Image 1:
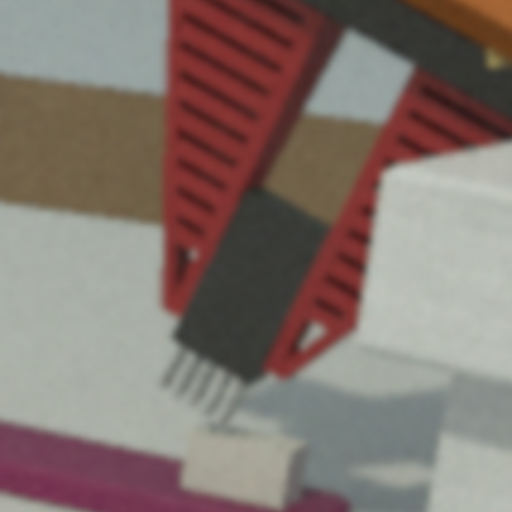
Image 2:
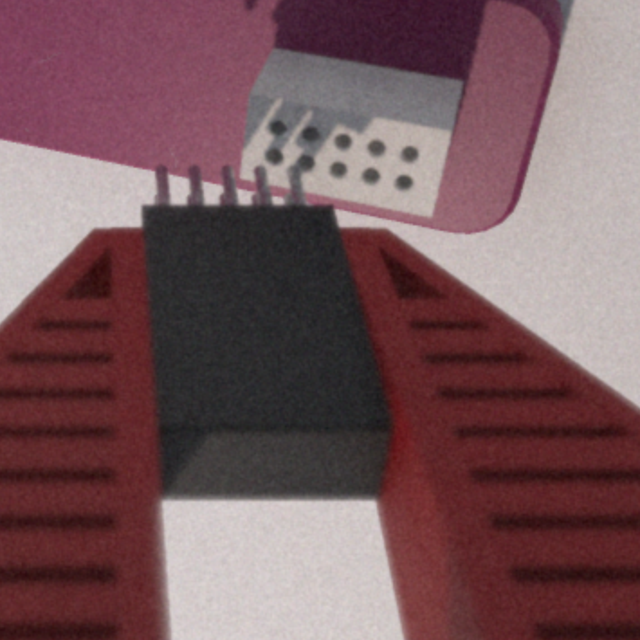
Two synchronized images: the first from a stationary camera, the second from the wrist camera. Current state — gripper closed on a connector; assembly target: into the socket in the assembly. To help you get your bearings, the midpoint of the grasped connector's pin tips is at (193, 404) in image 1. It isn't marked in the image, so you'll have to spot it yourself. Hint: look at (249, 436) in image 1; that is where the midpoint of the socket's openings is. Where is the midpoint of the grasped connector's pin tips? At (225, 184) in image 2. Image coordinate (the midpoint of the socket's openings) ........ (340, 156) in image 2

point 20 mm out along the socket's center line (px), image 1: (270, 296)
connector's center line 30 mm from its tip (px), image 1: (291, 216)
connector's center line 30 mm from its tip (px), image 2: (268, 456)
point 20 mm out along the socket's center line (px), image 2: (283, 307)
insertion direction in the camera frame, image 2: [0.33, -0.58, 0.75]
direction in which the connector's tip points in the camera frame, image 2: [0.00, -0.60, 0.80]
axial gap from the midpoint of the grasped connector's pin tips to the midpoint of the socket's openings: 3 mm
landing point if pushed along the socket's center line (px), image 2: (237, 162)
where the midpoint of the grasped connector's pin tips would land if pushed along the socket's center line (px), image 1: (190, 428)
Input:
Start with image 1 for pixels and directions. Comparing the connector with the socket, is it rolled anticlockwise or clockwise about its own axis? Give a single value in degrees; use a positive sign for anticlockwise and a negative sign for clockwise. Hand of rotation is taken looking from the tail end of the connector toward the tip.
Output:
1
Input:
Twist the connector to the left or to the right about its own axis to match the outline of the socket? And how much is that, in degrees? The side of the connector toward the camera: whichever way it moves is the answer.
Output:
left, 1 degree
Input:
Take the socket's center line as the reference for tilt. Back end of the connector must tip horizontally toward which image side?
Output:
Left
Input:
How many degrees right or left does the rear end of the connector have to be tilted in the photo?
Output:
19° left.
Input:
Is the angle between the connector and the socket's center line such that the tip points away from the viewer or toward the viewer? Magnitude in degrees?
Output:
away, 6 degrees
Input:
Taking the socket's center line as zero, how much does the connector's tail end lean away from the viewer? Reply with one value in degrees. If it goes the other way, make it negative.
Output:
-6
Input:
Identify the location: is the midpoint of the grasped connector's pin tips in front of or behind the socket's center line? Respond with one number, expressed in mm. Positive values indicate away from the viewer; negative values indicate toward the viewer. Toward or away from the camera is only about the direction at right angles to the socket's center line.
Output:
1
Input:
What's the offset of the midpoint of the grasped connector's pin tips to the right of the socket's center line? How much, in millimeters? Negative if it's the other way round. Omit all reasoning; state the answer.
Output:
-8
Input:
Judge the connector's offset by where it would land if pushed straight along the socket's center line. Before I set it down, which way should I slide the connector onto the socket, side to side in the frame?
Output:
Right
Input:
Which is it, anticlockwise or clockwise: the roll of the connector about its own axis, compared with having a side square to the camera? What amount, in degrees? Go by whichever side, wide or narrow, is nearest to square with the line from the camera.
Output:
Hard to tell from this view: somewhere between 25 degrees clockwise and 4 degrees anticlockwise. I'd look again from closer, or from another side.
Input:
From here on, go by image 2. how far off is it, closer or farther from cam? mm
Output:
farther, 4 mm
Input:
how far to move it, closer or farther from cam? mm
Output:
closer, 4 mm
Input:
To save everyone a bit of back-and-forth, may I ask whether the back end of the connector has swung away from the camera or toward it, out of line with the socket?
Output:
Toward
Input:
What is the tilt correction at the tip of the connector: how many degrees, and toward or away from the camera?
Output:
6° toward the camera
